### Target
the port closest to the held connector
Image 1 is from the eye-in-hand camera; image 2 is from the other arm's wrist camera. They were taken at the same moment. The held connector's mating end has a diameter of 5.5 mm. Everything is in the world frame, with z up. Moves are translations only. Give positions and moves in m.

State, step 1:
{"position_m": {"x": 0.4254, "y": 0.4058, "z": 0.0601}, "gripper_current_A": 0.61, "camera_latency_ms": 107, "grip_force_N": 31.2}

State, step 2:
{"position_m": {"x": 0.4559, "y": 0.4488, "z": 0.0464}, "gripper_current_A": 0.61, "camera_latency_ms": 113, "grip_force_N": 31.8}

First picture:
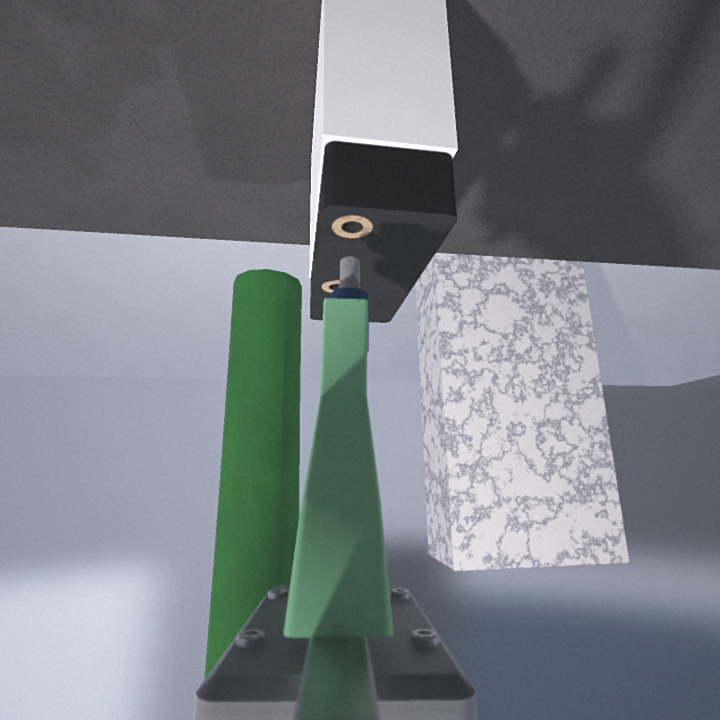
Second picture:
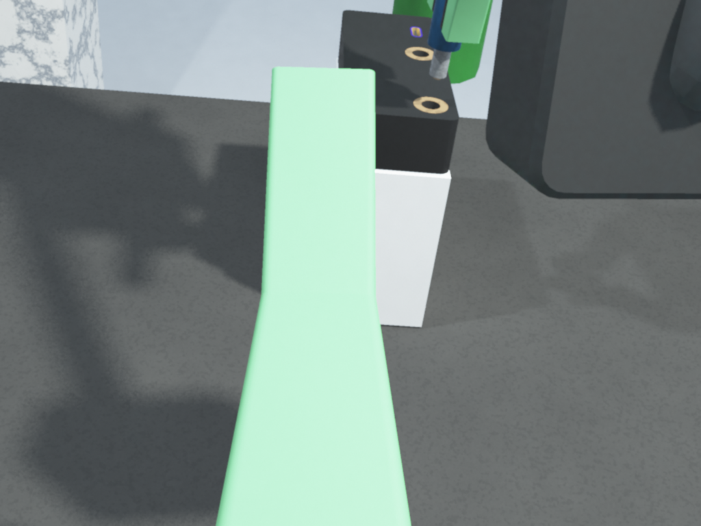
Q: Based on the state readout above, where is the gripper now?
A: {"x": 0.4559, "y": 0.4488, "z": 0.0464}
